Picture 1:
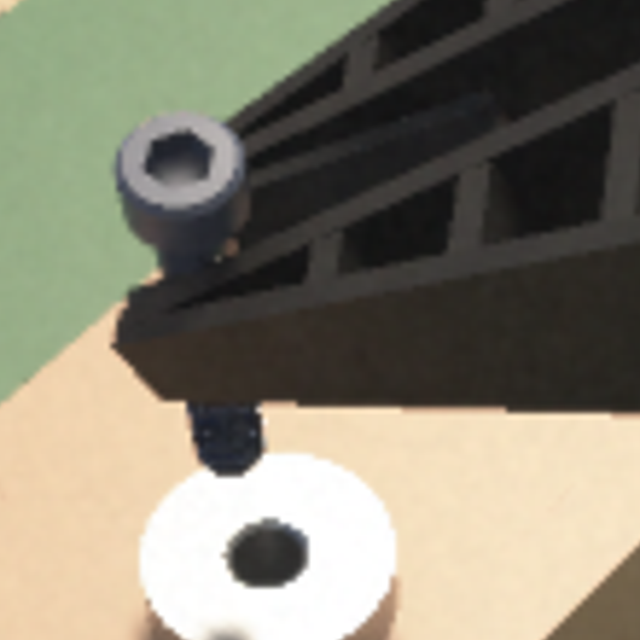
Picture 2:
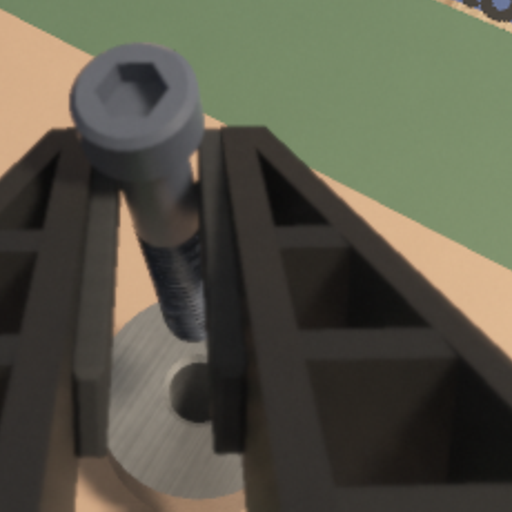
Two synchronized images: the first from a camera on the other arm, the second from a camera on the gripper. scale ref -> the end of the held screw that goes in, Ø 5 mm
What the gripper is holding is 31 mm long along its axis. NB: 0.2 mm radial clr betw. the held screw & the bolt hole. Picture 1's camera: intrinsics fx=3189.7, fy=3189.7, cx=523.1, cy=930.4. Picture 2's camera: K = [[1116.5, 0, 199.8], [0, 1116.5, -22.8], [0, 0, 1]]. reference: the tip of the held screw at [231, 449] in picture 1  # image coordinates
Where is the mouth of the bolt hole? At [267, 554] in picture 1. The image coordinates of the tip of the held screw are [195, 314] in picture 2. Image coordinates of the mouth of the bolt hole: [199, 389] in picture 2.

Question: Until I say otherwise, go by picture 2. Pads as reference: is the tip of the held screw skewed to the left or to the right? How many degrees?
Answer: right, 8°
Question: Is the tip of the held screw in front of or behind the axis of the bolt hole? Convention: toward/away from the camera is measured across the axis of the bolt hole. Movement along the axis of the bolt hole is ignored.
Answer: behind
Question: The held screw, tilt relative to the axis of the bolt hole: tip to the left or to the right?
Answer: right
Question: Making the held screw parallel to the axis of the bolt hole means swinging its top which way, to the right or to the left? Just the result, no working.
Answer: right
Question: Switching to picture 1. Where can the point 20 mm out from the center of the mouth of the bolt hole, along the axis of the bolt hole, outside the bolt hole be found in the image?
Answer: [241, 371]
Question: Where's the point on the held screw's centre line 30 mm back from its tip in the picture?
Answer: [180, 170]
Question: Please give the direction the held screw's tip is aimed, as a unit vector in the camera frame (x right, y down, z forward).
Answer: [0.02, 0.41, 0.91]
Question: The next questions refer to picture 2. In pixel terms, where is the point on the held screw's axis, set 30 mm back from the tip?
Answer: [134, 99]
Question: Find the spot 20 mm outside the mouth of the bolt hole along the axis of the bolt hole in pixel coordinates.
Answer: [192, 283]
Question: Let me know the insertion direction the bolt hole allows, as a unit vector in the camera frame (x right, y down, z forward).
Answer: [0.02, 0.66, 0.75]
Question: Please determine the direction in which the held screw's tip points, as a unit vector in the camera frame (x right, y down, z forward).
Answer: [0.12, 0.65, 0.75]
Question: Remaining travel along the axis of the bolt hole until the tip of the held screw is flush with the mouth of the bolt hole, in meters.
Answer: 0.012 m
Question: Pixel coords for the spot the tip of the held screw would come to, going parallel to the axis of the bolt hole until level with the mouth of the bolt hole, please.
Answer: [198, 373]
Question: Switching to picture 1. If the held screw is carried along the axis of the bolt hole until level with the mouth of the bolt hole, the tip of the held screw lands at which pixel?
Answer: [246, 552]
